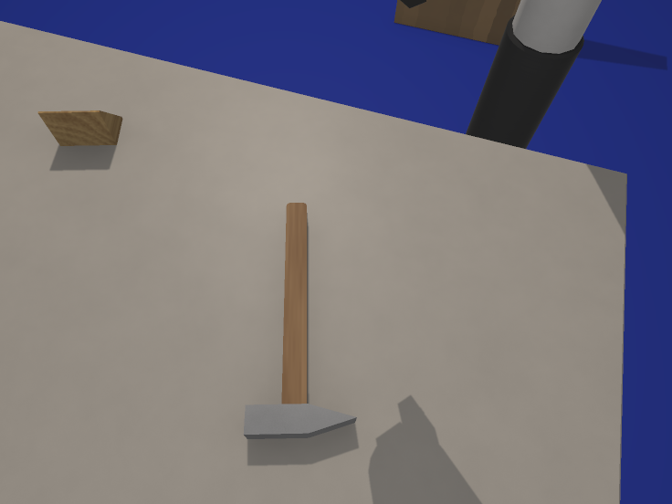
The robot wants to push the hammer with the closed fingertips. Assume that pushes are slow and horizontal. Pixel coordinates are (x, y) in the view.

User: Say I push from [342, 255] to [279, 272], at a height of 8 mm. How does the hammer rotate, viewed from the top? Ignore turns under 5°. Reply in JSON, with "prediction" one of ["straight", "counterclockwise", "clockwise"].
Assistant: {"prediction": "counterclockwise"}
